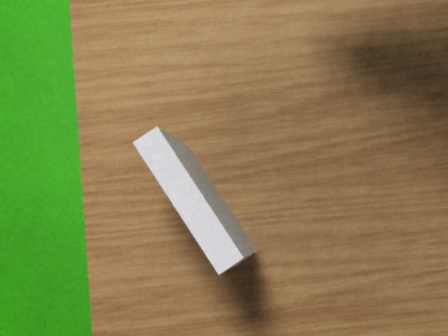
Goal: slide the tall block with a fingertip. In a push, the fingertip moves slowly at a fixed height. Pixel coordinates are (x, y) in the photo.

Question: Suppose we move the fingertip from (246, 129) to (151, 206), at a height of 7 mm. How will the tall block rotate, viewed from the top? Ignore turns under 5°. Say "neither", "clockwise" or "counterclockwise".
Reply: counterclockwise
